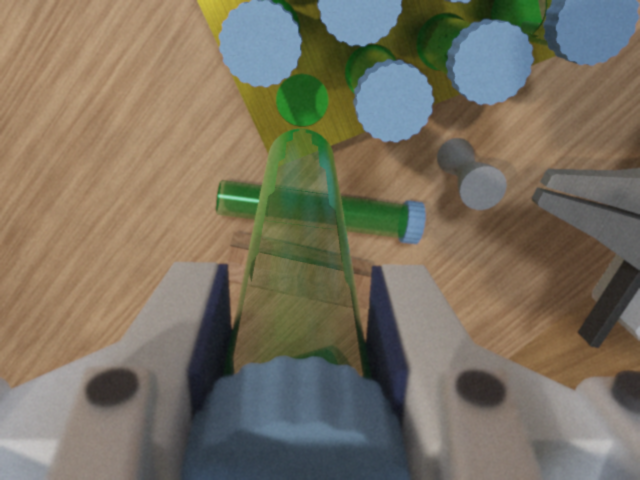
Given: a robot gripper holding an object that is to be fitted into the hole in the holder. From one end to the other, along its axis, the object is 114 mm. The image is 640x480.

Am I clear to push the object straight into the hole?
Yes. It's lined up and straight, so push it straight in.
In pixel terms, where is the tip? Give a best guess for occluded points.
[301, 160]
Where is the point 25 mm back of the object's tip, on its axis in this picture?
[300, 190]
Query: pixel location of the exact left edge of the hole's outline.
[275, 101]
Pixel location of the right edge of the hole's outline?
[328, 100]
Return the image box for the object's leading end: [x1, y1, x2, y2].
[271, 131, 330, 188]
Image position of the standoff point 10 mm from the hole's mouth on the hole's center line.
[302, 105]
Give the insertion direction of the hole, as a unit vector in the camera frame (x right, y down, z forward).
[-0.03, -0.44, 0.90]
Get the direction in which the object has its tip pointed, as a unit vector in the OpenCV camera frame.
[-0.03, -0.44, 0.90]
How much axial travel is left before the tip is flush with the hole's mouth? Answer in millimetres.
Can't tell exactly from nearly end-on: about 66 to 90 mm. A look from the side would settle it.
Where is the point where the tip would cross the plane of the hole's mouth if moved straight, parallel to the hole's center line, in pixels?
[302, 103]
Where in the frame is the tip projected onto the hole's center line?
[301, 157]
